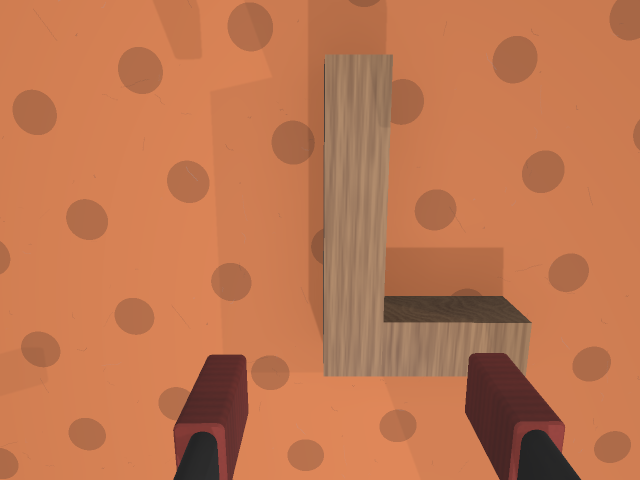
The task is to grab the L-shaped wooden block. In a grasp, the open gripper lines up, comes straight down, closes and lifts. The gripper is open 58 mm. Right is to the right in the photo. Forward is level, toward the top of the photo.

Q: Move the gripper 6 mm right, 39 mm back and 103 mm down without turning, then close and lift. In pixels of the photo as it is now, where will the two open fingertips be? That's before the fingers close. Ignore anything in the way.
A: [292, 345] and [409, 344]

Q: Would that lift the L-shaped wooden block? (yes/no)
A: no
